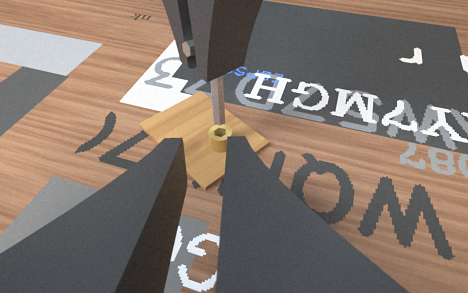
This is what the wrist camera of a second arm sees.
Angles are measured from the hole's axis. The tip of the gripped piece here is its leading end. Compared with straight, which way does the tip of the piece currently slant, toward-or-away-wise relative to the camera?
Toward the camera

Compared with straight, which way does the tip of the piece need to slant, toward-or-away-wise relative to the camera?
Away from the camera

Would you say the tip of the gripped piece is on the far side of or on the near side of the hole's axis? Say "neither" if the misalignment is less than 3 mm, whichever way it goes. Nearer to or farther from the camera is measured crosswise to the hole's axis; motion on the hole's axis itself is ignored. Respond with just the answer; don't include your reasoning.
neither

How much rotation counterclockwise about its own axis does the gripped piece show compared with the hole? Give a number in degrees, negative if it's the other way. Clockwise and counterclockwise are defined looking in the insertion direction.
-3
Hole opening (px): [220, 132]
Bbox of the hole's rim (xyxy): [213, 127, 226, 136]
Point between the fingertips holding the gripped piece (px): [212, 65]
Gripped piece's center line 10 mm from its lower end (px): [217, 100]
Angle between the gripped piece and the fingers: 12 deg
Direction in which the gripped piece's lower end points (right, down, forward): [0.03, 0.82, 0.58]
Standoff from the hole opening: 0.005 m
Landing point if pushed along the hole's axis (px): [219, 130]
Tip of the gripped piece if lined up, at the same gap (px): [219, 124]
